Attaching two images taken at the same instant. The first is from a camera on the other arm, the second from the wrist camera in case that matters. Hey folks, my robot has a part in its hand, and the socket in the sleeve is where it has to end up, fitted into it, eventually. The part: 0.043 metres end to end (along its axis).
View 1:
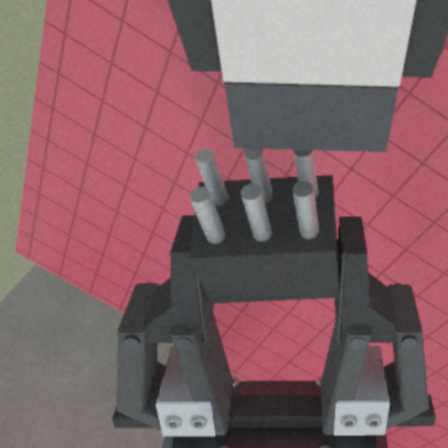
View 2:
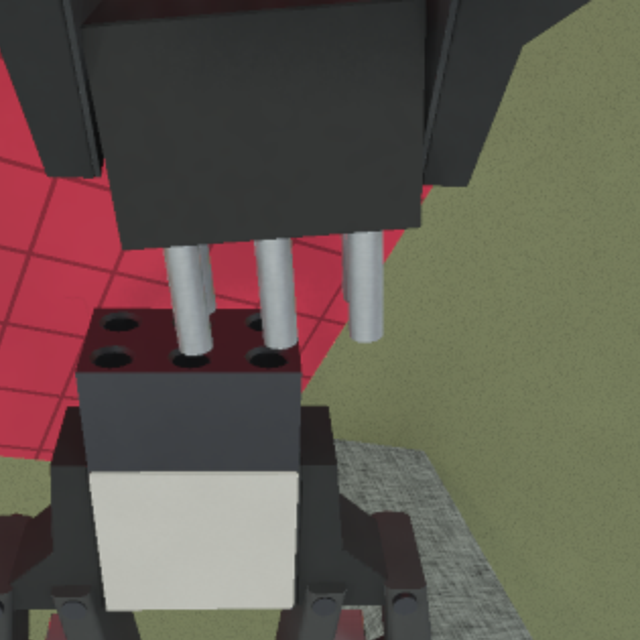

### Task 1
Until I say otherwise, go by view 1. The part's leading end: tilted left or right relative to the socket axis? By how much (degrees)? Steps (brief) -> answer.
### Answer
Leading end at [252, 171]
30 mm back along its center line: [270, 241]
If it were straight, that would be at [260, 240]
The difference has a component of 10.3 px right
At about 3.58 px/mm, that's 10.3 / 3.58 = 2.9 mm
Its tail end leans asin(2.9 / 30) = 6° that way, so its leading end points left
Answer: Left, 6°

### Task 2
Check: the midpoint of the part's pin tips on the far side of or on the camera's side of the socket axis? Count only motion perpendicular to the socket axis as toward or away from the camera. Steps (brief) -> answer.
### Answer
View 1: leading end at [252, 171], socket at [311, 114]
View 2: leading end at [280, 321], socket at [192, 338]
Let g be the gap along the axis, d the offset away from view 1's camera, and s the offset to the right in view 1
s ≈ -14.3 mm
In view 1 it looks 13.4 mm out along the axis: 0.71 g - 0.7 d - 0.05 s = 13.4
In view 2 it looks 2.2 mm out along the axis: 0.89 g + 0.46 d + 0.06 s = 2.2
Solving: g = 8.4 mm, d = -9.6 mm
Answer: Camera's side

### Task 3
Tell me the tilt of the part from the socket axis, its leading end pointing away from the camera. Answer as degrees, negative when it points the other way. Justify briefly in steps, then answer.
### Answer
Leading end at [252, 171]
30 mm back along its center line: [270, 241]
If it were straight, that would be at [260, 240]
The difference has a component of 0.9 px towards the camera
At about 2.99 px/mm, that's 0.9 / 2.99 = 0.3 mm
Its tail end leans asin(0.3 / 30) = 1° that way, so its leading end points away from the camera
Answer: 1

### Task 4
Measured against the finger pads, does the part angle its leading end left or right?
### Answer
Left

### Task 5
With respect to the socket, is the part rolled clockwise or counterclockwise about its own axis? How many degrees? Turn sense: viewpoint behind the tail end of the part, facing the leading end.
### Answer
Clockwise, 1°

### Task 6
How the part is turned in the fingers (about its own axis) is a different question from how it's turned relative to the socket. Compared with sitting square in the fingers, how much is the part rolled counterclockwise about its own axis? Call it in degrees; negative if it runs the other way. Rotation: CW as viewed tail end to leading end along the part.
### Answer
0
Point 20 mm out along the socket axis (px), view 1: [309, 170]
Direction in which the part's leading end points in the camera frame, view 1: [-0.07, -0.52, -0.85]
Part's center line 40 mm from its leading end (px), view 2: [254, 16]
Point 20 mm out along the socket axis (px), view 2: [187, 216]
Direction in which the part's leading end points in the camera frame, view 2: [0.07, 0.79, 0.60]
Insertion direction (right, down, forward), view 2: [-0.03, 0.80, 0.60]
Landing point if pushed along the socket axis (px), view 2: [279, 371]
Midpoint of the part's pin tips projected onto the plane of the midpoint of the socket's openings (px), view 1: [249, 147]

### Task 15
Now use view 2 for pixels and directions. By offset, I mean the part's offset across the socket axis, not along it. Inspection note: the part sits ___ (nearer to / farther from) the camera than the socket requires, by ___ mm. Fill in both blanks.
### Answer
Nearer to, 10.7 mm
